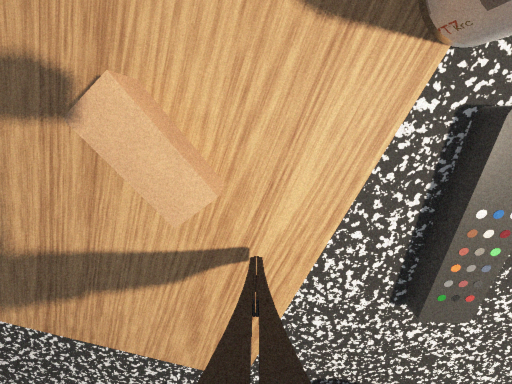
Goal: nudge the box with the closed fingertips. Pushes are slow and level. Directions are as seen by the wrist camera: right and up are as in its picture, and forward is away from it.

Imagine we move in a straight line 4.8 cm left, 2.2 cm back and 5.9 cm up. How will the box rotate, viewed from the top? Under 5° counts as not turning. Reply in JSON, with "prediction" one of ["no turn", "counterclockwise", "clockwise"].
{"prediction": "no turn"}

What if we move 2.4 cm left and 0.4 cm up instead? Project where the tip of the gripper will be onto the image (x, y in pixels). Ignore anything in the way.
(227, 258)

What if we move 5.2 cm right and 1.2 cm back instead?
(323, 268)

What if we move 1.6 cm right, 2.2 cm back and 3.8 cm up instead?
(278, 221)

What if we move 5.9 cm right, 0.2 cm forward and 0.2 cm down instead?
(326, 264)
